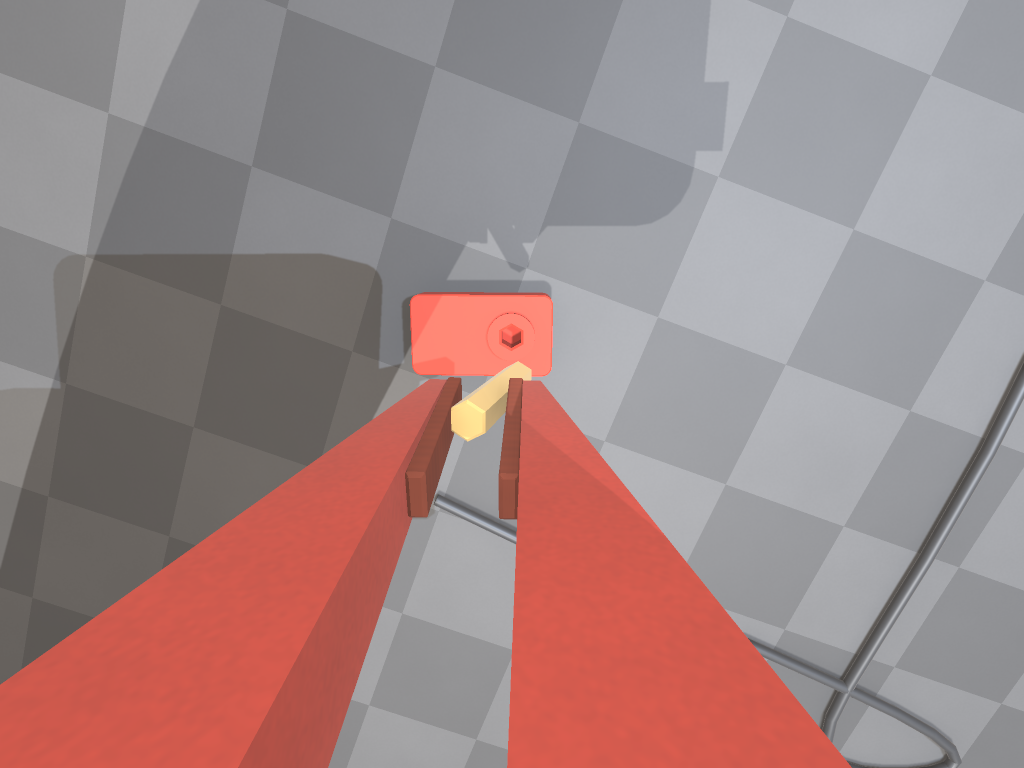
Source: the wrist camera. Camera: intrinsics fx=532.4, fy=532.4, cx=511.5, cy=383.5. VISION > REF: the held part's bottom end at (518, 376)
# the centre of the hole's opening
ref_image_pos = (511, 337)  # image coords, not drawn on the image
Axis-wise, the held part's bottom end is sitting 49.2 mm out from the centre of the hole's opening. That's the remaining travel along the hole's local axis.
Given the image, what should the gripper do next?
Swing the held part's rear end 12° right, pivoting on its tip. Move the held part 3.1 mm left. Then push it straight in.
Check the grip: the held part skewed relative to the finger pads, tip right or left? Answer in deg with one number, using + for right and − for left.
12
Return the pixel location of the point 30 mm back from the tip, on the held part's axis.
(475, 414)
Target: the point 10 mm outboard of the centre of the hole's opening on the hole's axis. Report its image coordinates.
(510, 342)
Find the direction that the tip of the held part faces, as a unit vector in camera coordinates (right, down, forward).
[0.23, -0.21, 0.95]
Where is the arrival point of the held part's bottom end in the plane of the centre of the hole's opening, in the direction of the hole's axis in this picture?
(521, 338)
